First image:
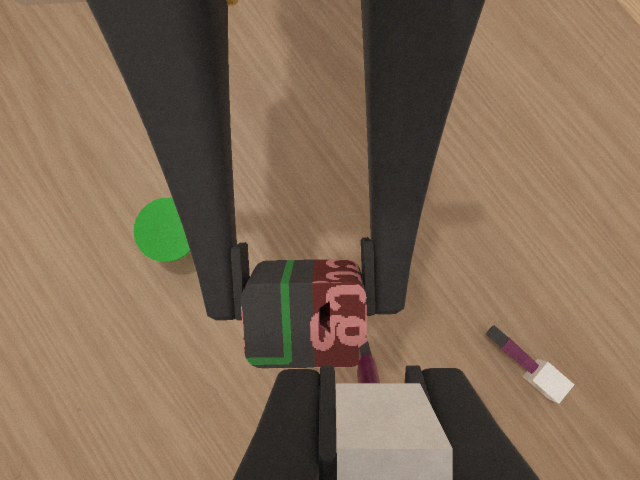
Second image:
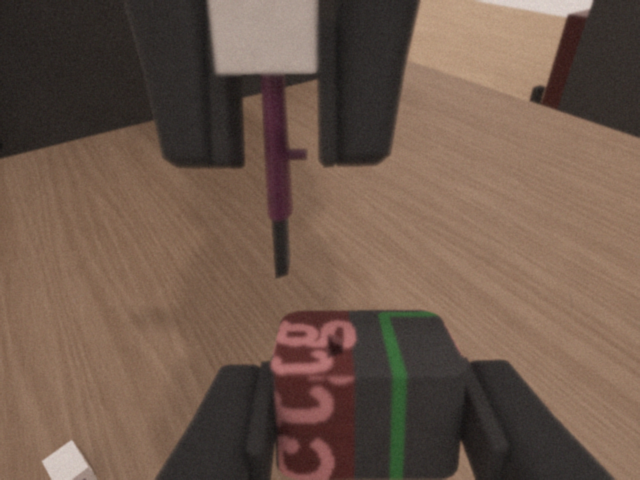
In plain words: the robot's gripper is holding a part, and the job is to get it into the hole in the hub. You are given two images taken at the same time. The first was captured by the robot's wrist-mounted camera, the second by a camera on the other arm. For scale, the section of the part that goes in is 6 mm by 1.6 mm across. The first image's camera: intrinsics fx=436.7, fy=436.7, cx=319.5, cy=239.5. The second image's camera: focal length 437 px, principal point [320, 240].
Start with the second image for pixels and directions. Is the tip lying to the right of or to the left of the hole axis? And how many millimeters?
7 mm left
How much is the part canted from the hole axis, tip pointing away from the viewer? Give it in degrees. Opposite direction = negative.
11
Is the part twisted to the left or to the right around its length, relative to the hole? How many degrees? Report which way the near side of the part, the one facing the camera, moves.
0 degrees
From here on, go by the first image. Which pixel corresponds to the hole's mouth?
[324, 317]
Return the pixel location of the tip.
[363, 356]
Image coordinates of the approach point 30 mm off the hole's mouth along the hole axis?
[323, 409]
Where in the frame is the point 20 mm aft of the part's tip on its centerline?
[373, 403]
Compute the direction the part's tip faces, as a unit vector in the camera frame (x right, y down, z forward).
[0.03, -0.06, 1.00]
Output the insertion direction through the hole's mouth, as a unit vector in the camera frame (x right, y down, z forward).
[0.02, -0.26, 0.97]
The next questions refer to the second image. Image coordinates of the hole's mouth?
[335, 344]
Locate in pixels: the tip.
[283, 268]
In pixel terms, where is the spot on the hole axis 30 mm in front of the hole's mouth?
[333, 126]
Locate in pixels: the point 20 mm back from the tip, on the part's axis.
[275, 126]
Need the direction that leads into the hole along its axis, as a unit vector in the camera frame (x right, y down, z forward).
[0.02, 0.96, 0.27]
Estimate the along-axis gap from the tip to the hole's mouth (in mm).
11
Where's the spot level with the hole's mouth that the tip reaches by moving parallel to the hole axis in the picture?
[286, 335]
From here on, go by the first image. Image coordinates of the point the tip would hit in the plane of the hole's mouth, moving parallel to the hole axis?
[359, 330]
